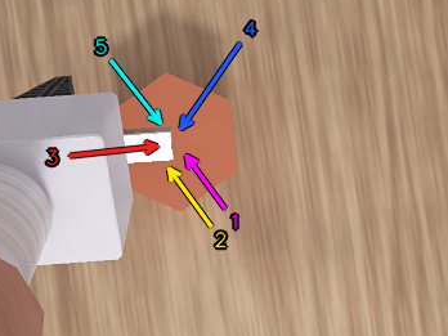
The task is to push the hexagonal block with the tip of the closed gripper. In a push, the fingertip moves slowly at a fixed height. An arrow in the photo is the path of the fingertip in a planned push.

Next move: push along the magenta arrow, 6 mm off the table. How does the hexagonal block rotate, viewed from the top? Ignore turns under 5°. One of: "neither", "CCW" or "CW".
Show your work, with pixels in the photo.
The push goes from [224, 207] to [186, 156].
In the photo, it goes mostly up.
The center of mass is at [175, 142].
The push's line passes through the center of mass.
Pushing up, through the center of mass, slides it with almost no turn.
Answer: neither
